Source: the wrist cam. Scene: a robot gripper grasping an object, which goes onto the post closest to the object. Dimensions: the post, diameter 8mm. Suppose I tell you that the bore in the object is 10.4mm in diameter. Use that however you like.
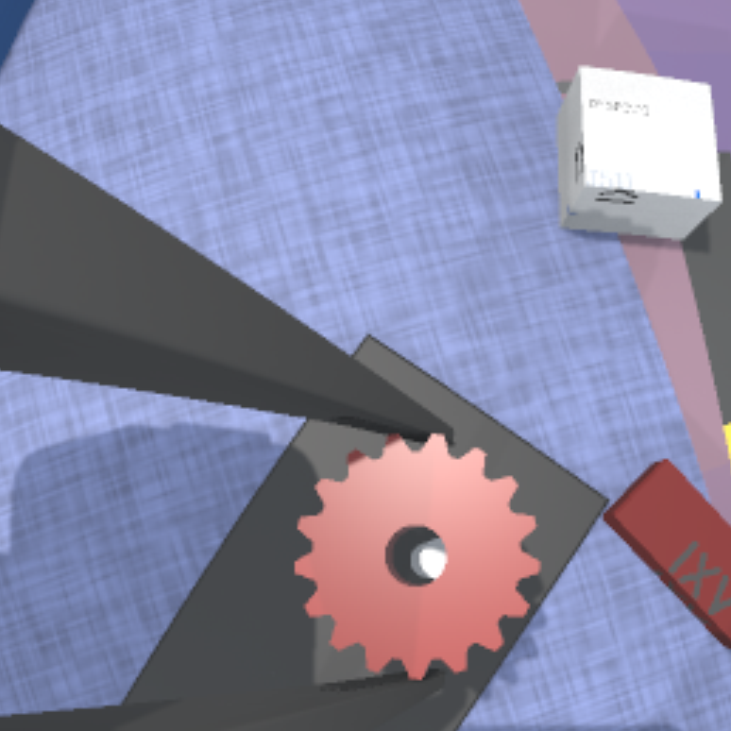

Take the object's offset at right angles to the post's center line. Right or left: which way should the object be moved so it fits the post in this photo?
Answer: right
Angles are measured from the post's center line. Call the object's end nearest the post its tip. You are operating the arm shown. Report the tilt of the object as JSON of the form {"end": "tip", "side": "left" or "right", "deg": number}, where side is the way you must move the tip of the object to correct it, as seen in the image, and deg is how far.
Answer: {"end": "tip", "side": "left", "deg": 8}
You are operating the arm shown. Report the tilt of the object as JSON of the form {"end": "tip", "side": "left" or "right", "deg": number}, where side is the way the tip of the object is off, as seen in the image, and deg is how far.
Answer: {"end": "tip", "side": "right", "deg": 8}
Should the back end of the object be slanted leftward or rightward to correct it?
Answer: It should be slanted rightward.
